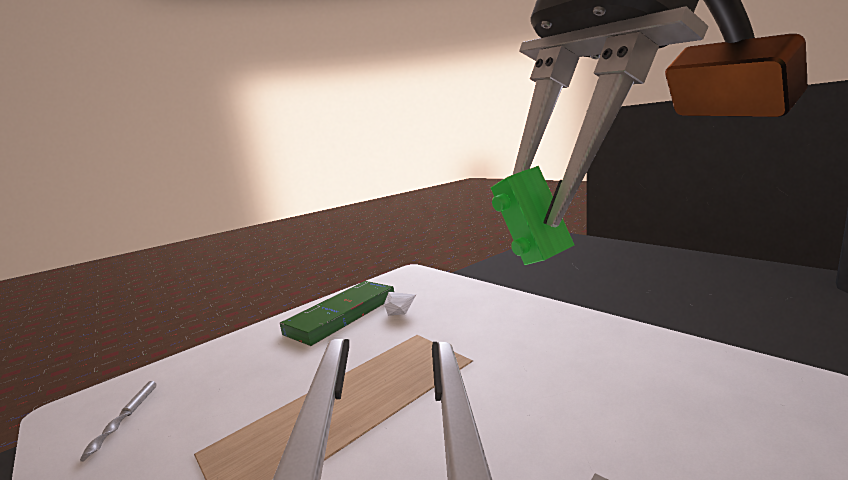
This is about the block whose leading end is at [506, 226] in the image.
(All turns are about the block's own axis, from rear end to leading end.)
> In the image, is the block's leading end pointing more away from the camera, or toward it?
toward
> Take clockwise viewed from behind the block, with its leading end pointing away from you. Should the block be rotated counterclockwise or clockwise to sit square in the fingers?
counterclockwise
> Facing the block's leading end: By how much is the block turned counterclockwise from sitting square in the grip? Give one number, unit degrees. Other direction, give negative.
+28.6
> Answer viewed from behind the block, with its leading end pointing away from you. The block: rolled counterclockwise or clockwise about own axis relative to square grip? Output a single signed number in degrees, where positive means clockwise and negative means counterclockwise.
+28.6
